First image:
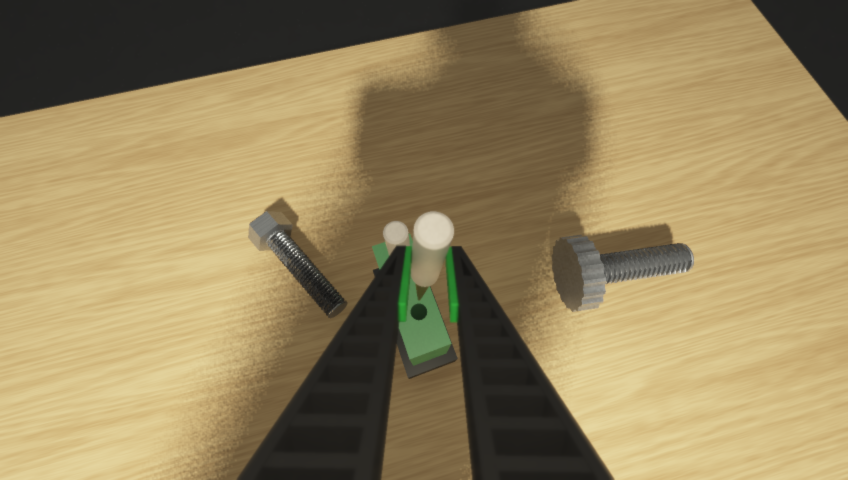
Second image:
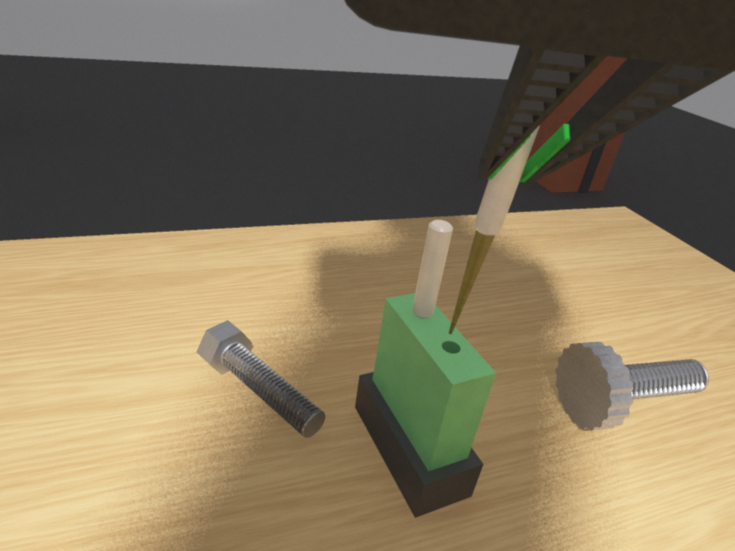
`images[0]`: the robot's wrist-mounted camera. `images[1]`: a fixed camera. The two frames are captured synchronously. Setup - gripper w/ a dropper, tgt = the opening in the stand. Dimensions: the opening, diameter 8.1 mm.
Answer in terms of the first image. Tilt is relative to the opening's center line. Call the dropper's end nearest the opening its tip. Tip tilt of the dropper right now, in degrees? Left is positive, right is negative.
+3.3°
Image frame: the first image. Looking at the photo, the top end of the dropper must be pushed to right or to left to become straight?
left
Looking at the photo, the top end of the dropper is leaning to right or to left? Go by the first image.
right
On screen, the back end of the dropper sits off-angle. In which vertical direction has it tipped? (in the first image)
Down
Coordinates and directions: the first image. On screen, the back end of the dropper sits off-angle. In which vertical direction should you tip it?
Up
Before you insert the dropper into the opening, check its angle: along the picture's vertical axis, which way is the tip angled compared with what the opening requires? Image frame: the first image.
Up
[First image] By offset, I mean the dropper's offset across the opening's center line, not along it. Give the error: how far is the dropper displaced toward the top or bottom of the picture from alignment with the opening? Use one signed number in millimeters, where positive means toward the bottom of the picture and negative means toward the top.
-5.5 mm
